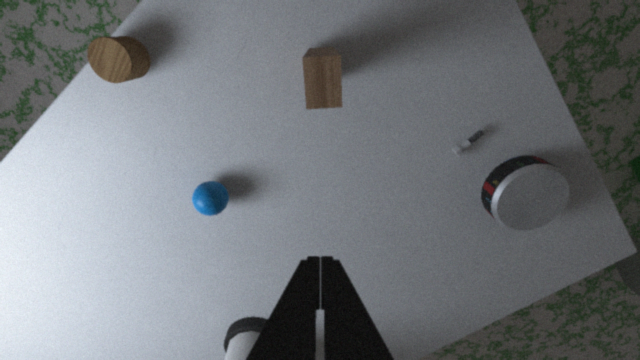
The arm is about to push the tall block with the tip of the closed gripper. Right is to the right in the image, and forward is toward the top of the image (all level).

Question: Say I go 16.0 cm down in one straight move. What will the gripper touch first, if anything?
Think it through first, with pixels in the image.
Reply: Path of the gripper's tip: [320, 264] to [320, 149]
Height above the table: 22.7 cm to 6.7 cm
Nothing is in the way.
Answer: Nothing
